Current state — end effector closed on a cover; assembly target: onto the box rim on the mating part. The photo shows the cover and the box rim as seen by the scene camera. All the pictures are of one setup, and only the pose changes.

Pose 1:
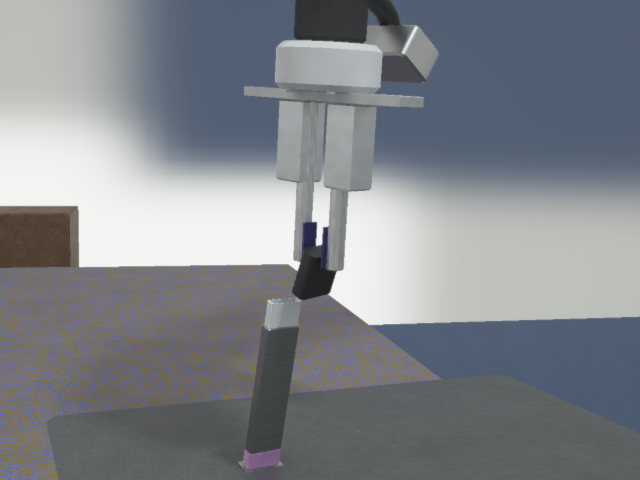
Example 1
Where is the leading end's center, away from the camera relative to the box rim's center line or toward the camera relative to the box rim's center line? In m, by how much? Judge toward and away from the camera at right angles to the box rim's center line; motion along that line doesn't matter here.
Toward, 0.0034 m
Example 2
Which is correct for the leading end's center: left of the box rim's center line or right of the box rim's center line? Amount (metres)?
Right, 0.0151 m
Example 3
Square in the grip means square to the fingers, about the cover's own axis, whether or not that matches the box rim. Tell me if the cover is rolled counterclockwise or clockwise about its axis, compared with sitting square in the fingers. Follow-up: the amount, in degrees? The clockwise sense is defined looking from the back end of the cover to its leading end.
Clockwise, 1 degree
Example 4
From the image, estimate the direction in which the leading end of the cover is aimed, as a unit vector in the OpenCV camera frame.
[-0.25, 0.86, 0.44]

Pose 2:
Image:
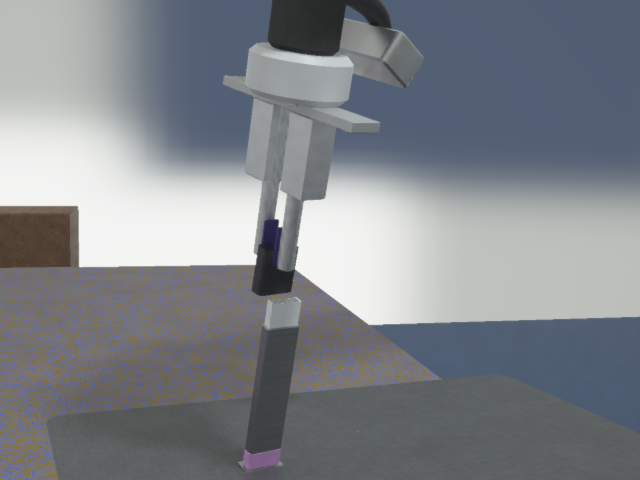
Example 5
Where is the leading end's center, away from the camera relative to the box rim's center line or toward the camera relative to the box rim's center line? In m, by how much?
Away, 0.0097 m
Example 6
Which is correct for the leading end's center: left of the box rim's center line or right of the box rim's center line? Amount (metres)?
Left, 0.0089 m
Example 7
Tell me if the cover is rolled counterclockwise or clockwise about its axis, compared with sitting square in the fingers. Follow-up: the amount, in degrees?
0 degrees
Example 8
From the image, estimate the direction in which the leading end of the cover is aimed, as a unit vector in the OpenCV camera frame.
[-0.17, 0.93, 0.31]

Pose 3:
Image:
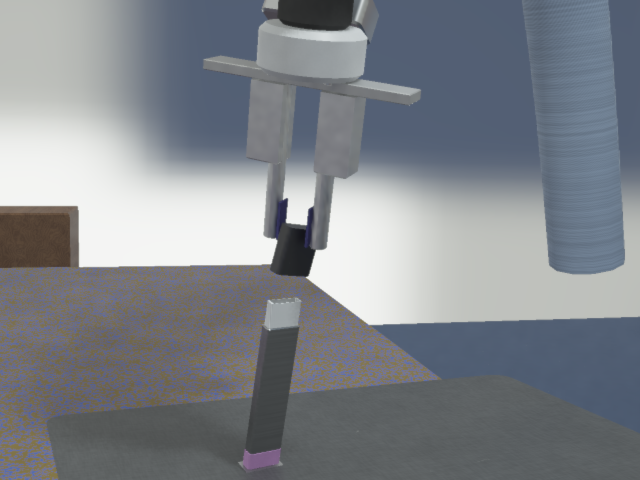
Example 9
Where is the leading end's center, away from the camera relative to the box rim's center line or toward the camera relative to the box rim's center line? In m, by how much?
Away, 0.0039 m
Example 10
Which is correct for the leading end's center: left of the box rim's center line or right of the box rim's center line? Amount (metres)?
Right, 0.0004 m
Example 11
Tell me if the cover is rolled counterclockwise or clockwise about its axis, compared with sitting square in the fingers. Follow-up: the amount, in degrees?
Clockwise, 29 degrees
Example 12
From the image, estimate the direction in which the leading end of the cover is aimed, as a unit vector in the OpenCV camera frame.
[-0.26, 0.95, 0.20]

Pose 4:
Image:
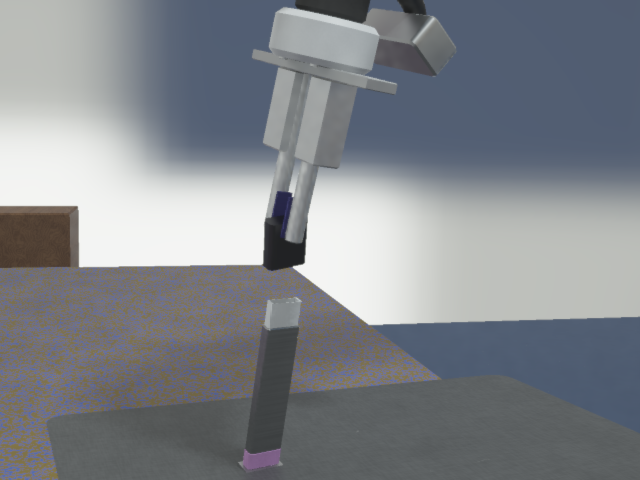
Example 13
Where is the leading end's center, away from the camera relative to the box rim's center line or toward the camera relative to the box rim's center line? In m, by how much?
Away, 0.0027 m
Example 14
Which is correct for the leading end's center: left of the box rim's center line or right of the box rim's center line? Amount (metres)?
Left, 0.0035 m
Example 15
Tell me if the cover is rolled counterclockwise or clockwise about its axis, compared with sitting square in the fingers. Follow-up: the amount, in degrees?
Clockwise, 1 degree
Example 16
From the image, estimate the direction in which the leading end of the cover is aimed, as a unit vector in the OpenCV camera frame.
[-0.06, 0.91, 0.42]

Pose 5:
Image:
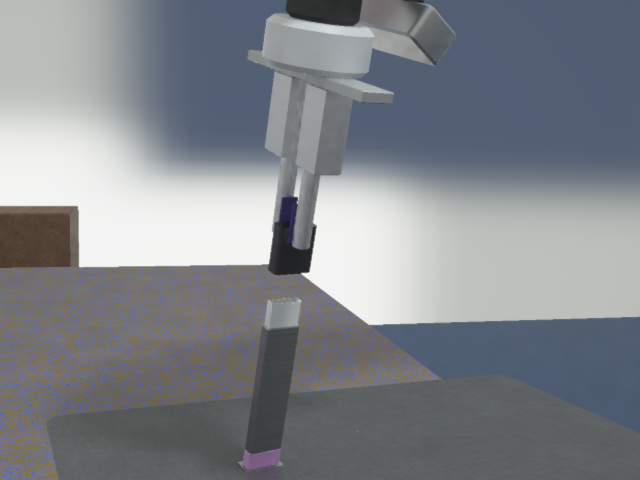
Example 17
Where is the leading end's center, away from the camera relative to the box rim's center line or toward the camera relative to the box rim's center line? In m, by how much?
0.0000 m
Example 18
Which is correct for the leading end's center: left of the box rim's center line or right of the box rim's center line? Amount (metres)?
0.0000 m
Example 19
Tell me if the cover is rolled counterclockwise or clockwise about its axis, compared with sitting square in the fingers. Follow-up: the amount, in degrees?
0 degrees
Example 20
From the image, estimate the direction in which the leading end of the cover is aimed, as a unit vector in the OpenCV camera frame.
[-0.15, 0.94, 0.31]

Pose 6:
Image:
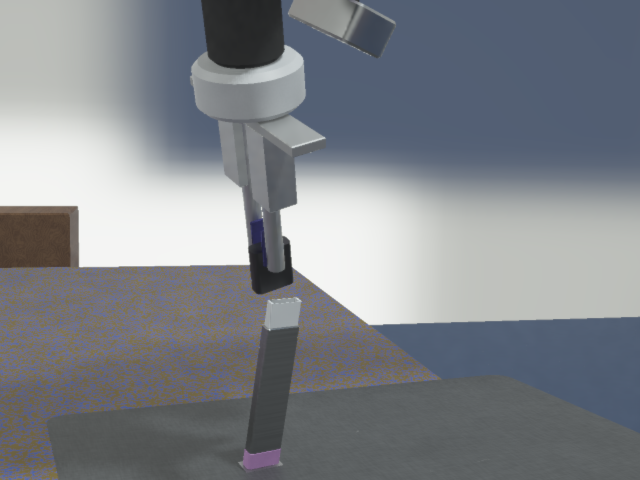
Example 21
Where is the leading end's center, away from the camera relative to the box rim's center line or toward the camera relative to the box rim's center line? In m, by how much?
Away, 0.0130 m
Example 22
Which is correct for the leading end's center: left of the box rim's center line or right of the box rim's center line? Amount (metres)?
Left, 0.0084 m
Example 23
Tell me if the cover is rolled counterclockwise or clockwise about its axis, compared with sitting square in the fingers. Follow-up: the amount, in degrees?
Clockwise, 1 degree
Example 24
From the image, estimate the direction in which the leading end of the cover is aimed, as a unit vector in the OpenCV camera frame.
[0.05, 0.85, 0.52]

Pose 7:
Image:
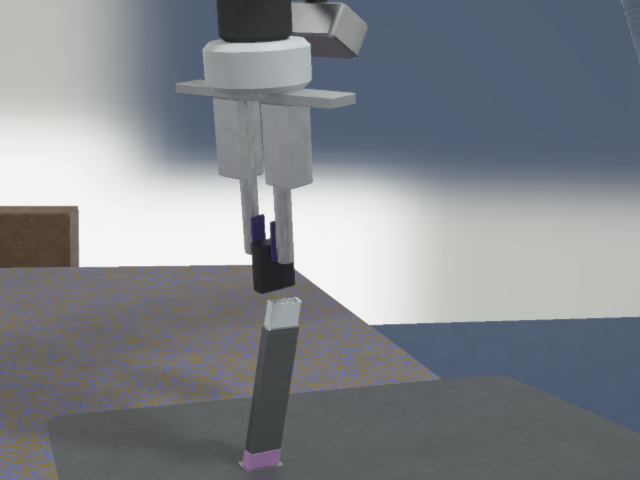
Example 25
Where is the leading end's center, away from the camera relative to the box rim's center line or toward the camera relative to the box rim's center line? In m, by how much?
Away, 0.0024 m
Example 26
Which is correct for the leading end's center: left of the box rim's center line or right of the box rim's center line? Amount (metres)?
Left, 0.0071 m
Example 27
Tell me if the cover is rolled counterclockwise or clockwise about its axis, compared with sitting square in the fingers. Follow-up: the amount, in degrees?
Clockwise, 15 degrees
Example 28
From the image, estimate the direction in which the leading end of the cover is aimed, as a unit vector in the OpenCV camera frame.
[0.04, 0.95, 0.31]

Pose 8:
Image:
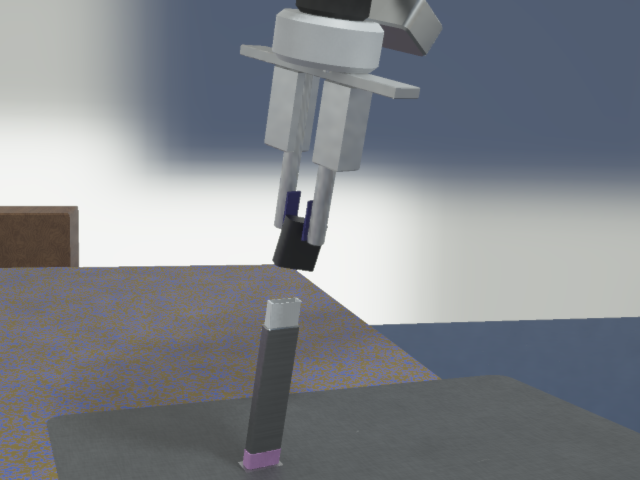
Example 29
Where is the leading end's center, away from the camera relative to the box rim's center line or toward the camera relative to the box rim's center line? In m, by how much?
Away, 0.0008 m
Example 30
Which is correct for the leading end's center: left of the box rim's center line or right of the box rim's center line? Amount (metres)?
Right, 0.0018 m
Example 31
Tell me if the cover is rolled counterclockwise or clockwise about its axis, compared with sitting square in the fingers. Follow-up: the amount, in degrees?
Clockwise, 23 degrees
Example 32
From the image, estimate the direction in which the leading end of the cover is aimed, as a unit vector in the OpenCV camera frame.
[-0.30, 0.91, 0.28]
